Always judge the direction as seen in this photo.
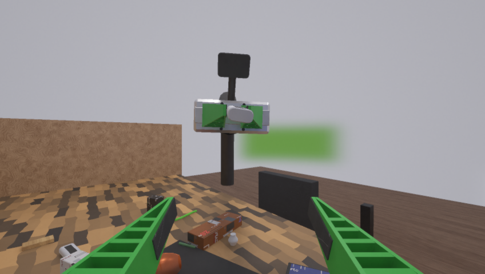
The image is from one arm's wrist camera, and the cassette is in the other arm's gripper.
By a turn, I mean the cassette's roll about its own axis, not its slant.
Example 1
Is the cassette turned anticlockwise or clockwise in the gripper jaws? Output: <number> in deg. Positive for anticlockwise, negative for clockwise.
-7
